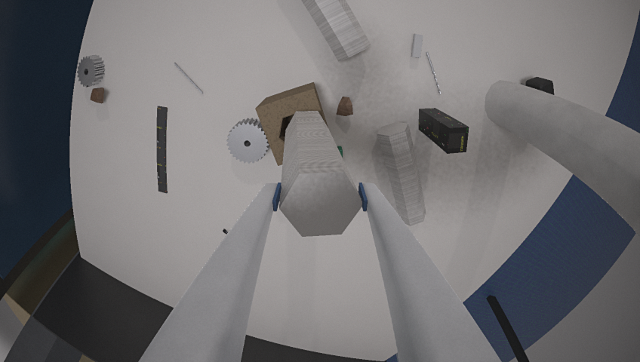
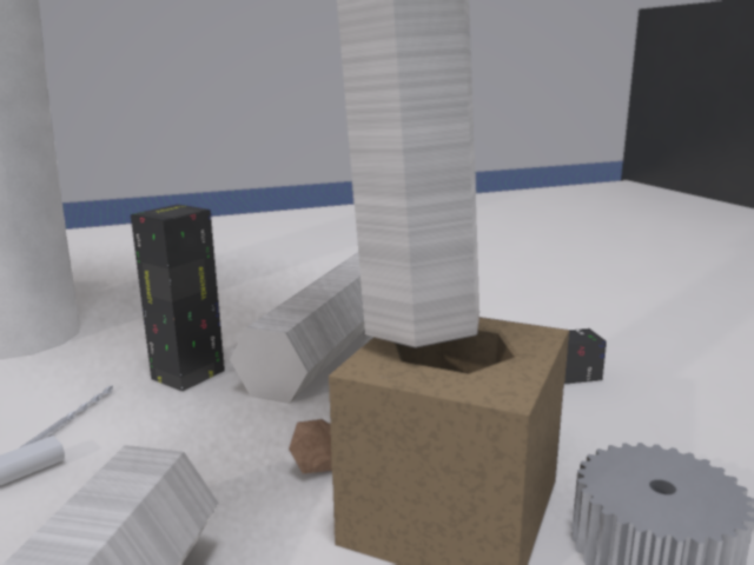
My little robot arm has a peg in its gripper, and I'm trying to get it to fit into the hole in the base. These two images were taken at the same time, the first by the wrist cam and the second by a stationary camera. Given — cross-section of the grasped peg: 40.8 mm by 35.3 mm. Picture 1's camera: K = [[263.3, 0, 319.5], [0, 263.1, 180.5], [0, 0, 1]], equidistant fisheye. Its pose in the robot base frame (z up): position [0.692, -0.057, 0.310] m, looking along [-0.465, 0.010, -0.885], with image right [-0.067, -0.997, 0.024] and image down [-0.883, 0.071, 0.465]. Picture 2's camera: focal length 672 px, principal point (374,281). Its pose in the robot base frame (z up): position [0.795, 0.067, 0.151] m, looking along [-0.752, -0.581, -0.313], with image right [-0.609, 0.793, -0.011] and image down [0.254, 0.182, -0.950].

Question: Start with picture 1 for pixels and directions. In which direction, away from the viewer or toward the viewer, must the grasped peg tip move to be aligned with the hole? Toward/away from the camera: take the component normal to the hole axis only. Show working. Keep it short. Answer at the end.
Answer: Picture 1: leading end at (307,129), hole at (298,131)
Picture 2: leading end at (424,323), hole at (453,345)
Let g be the gap along the axis, d the offset away from picture 1's camera, and s the offset to the right in picture 1
s ≈ 7.7 mm
In picture 1 it looks -4.0 mm out along the axis: 0.3 g + 0.95 d - 0.05 s = -4.0
In picture 2 it looks 6.8 mm out along the axis: 0.92 g + 0.29 d + 0.27 s = 6.8
Solving: g = 7.0 mm, d = -6.0 mm
Answer: Away
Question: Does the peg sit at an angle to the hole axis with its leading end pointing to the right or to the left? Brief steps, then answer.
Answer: Leading end at (307,129)
50 mm back along its center line: (310,146)
If it were straight, that would be at (305,147)
The difference has a component of 4.5 px to the right
At about 1.29 px/mm, that's 4.5 / 1.29 = 3.5 mm
Its rear end leans asin(3.5 / 50) = 4° that way, so its leading end points to the left
Answer: Left
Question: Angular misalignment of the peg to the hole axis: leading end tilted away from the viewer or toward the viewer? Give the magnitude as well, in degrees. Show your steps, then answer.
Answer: Leading end at (307,129)
50 mm back along its center line: (310,146)
If it were straight, that would be at (305,147)
The difference has a component of 1.6 px toward the viewer
At about 1.21 px/mm, that's 1.6 / 1.21 = 1.3 mm
Its rear end leans asin(1.3 / 50) = 1° that way, so its leading end points away from the viewer
Answer: Away, 1°
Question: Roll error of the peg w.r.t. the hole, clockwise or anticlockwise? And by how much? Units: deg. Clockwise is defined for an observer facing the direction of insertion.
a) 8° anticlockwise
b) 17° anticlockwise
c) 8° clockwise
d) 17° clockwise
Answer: d
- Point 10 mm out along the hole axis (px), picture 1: (298,134)
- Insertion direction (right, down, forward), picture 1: [-0.02, -0.46, 0.89]
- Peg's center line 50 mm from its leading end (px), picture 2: (415,170)
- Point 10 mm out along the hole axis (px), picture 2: (454,316)
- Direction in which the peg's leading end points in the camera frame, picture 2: [0.08, 0.96, 0.28]
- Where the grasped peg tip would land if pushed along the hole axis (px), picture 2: (423,342)
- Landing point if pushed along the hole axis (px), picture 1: (307,127)
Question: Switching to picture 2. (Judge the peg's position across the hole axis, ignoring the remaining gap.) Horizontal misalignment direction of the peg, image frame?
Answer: left
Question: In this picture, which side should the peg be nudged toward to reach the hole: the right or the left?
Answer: It should be nudged toward the right.
